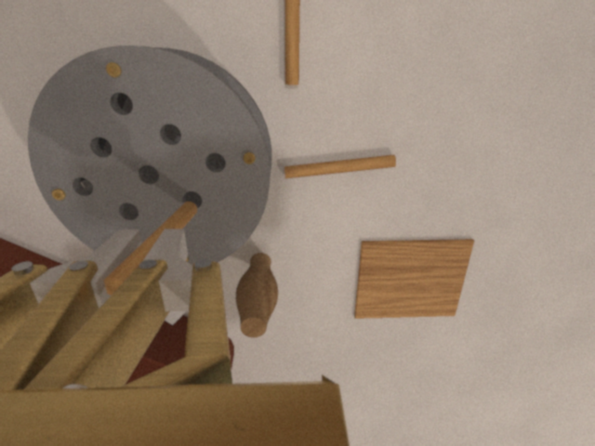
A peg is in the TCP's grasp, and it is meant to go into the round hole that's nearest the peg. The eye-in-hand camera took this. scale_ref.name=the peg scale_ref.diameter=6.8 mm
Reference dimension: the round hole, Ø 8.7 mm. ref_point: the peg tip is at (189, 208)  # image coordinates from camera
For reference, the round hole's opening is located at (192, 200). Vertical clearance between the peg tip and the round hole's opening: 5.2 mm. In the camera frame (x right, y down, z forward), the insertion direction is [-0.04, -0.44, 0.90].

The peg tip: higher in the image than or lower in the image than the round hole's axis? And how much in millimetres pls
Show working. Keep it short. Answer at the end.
Tip at (189, 208), round hole at (192, 200)
Gap along the axis ≈ 5.2 mm
Pushed straight in, it lands at (192, 204)
Its miss has a component of 3.8 px down in the image
Scale that way ≈ 2.06 px/mm
Offset = 3.8 / 2.06 = 1.8 mm
Answer: lower, 1.8 mm
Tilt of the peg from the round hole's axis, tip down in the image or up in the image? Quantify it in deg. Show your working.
Tip at (189, 208)
50 mm back along its center line: (130, 269)
If it were straight, that would be at (150, 273)
The difference has a component of 3.1 px up in the image
At about 2.79 px/mm, that's 3.1 / 2.79 = 1.1 mm
Its rear end leans asin(1.1 / 50) = 1° that way, so its tip points down in the image
Answer: down, 1 degree
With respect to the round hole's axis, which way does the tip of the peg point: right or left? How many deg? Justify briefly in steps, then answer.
Tip at (189, 208)
50 mm back along its center line: (130, 269)
If it were straight, that would be at (150, 273)
The difference has a component of 19.4 px left
At about 3.29 px/mm, that's 19.4 / 3.29 = 5.9 mm
Its rear end leans asin(5.9 / 50) = 7° that way, so its tip points right
Answer: right, 7 degrees
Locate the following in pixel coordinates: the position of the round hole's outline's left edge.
(182, 200)
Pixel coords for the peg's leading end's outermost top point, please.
(188, 201)
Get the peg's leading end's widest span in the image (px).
16 px
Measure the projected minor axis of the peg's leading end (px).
13 px
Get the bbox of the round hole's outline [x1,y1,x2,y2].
[182, 191, 202, 209]
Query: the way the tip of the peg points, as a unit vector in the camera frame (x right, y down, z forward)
[0.08, -0.42, 0.91]
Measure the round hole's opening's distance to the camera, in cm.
16.2 cm
